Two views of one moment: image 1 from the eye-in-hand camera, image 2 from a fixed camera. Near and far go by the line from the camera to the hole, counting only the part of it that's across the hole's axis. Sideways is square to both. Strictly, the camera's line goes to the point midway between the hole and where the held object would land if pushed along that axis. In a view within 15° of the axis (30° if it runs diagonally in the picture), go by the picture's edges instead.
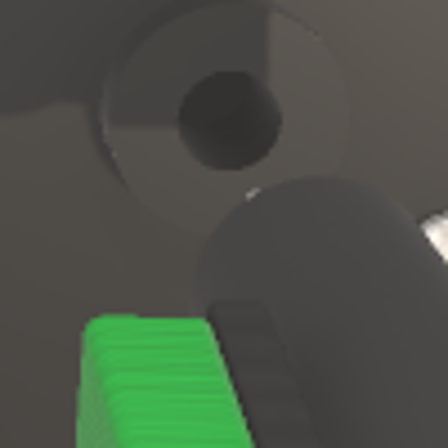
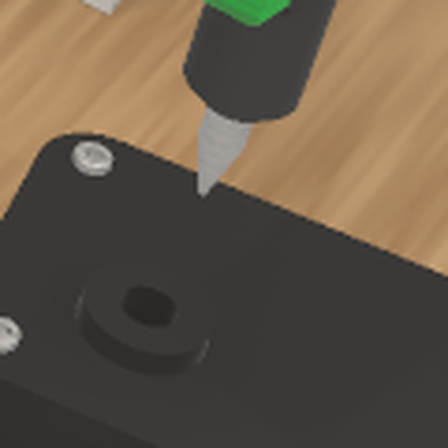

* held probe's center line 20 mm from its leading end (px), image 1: (339, 337)
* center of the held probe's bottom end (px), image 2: (202, 192)
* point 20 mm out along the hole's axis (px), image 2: (199, 162)
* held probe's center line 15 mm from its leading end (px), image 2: (242, 80)
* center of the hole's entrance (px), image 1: (229, 121)
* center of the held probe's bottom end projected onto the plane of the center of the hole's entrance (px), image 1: (202, 109)
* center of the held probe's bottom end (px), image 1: (254, 196)
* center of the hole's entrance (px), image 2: (148, 306)
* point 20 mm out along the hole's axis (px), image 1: (302, 237)

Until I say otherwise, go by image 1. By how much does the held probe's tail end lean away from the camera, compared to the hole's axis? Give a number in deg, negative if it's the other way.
0

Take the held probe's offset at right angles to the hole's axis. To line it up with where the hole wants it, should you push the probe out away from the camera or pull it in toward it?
Push out
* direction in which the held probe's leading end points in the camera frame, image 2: [-0.15, 0.81, 0.57]
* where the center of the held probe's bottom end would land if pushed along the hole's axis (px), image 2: (162, 303)
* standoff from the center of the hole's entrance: 15.5 mm
